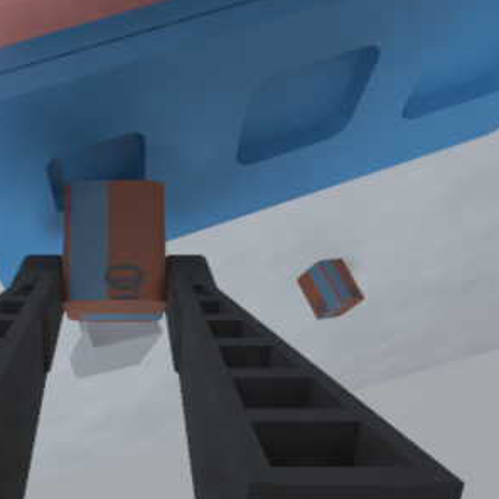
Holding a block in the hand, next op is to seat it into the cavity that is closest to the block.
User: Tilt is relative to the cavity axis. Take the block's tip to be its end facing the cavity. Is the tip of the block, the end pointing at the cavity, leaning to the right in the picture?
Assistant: Yes
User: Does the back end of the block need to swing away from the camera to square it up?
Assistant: No
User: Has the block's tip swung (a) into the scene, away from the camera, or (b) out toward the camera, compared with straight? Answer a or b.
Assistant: b
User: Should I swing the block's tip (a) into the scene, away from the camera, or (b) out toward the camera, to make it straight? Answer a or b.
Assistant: a
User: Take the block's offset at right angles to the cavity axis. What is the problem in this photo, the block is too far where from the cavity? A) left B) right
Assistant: B
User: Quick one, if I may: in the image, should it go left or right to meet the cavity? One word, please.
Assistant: left
